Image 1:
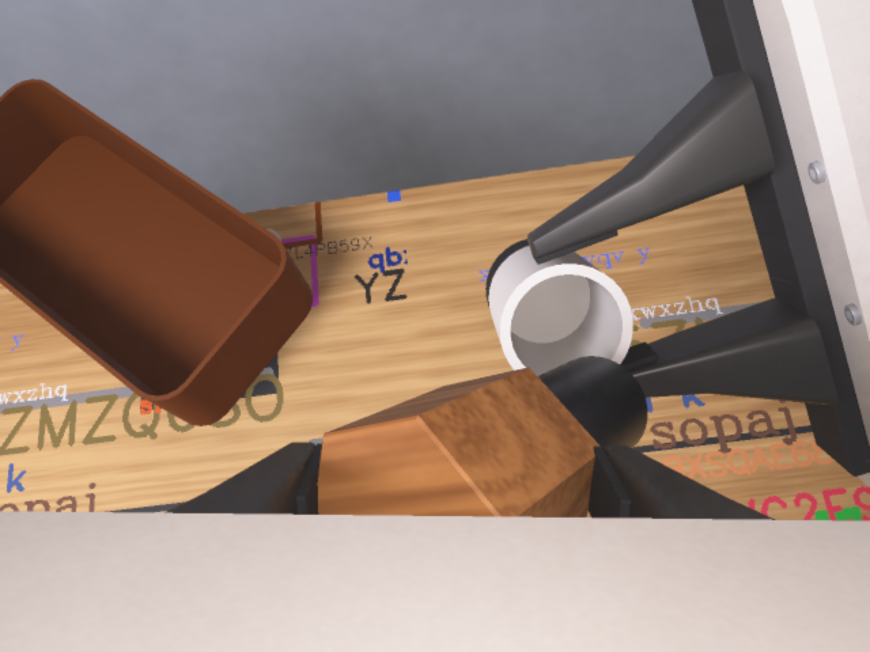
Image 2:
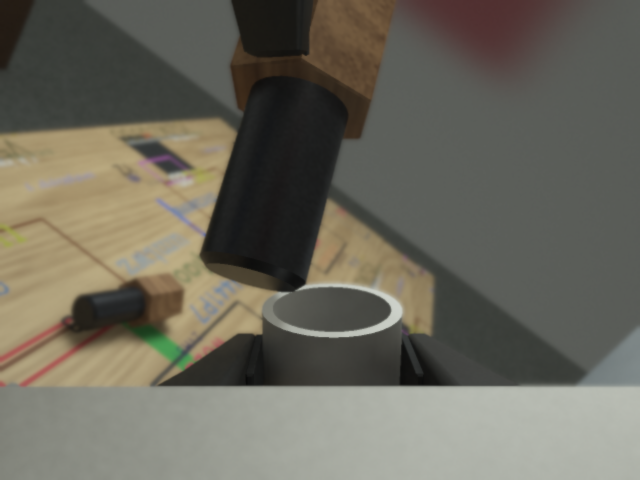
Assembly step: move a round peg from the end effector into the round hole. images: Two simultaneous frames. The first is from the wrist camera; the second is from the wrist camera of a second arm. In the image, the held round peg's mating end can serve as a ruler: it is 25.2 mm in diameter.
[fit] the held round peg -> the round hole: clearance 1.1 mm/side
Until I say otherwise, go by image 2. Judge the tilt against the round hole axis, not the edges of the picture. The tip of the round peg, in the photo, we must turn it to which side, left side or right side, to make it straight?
right
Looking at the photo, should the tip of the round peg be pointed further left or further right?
It should be pointed further right.
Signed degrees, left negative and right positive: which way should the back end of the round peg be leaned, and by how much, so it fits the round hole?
-15°
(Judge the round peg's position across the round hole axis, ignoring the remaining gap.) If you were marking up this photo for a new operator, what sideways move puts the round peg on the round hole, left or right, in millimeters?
Right, 19 mm
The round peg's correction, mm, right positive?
19 mm
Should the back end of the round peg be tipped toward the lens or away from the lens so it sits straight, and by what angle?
Toward the lens, 31°
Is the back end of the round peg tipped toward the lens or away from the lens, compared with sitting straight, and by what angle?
Away from the lens, 31°
